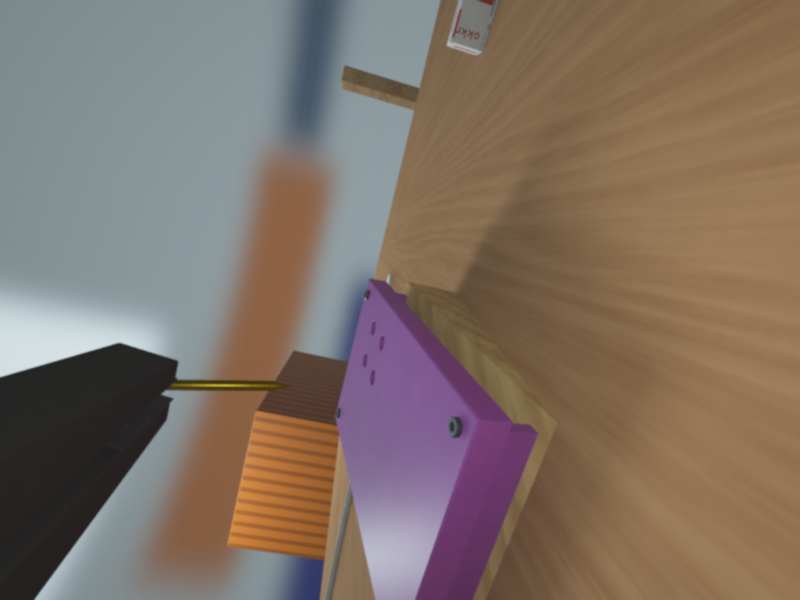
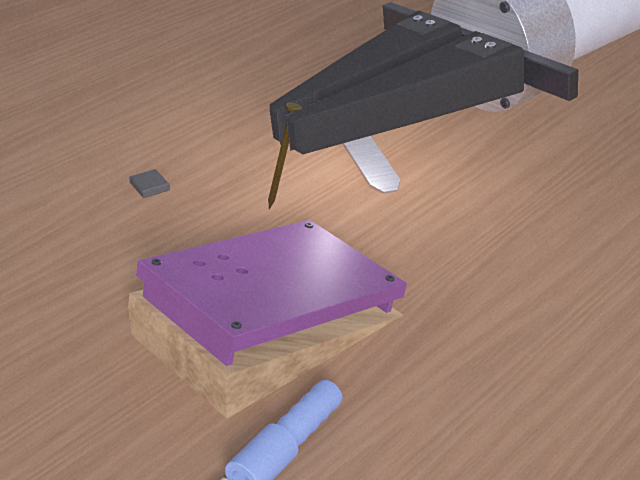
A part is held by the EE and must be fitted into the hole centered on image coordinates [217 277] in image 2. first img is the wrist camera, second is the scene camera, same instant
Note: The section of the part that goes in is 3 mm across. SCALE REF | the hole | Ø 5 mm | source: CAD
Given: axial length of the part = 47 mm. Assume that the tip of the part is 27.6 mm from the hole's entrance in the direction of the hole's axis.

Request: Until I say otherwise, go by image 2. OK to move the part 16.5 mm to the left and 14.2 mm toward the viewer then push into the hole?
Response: Not yet. Swing the part's tail end 3 degrees to the left and 4 degrees away from the viewer, pivoting on its tip. Then make that move, and push it straight in.
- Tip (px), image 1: (289, 385)
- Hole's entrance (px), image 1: (365, 360)
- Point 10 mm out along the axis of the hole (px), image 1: (338, 357)
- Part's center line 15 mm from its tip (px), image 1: (234, 385)
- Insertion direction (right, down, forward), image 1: [0.93, 0.16, 0.34]
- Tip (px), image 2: (269, 209)
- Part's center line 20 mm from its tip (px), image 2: (279, 167)
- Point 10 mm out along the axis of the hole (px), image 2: (220, 255)
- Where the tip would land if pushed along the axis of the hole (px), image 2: (259, 267)
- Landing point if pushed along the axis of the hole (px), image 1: (377, 393)
